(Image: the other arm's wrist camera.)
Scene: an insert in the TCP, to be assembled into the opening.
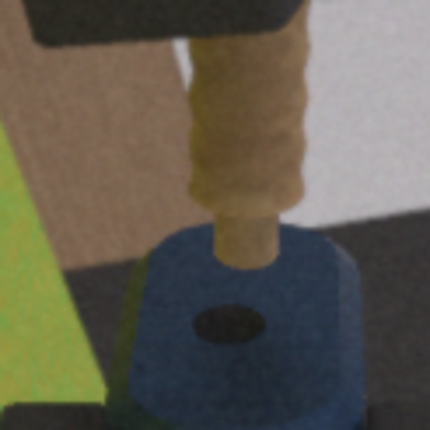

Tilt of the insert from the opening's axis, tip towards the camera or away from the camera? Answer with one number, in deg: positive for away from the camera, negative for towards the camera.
0
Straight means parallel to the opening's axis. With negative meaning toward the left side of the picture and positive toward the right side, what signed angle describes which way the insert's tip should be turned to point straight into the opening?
+2°
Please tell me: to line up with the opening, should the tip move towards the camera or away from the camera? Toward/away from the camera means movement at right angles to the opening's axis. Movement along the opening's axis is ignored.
towards
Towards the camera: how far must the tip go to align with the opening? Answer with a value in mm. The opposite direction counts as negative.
4
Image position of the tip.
(246, 253)
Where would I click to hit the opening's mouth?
(229, 324)
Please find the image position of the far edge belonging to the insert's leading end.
(245, 237)
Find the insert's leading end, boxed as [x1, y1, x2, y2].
[214, 237, 277, 270]
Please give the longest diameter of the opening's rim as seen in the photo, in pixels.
73 px
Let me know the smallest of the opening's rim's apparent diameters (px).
40 px
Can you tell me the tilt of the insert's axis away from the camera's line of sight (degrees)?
59 deg
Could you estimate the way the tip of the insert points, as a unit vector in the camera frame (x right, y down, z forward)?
[-0.04, 0.85, 0.53]
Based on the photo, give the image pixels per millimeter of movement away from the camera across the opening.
7.3
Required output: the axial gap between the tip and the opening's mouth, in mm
4 mm
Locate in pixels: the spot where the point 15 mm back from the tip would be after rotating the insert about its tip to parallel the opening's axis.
(241, 74)
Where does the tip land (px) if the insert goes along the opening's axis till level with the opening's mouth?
(247, 295)
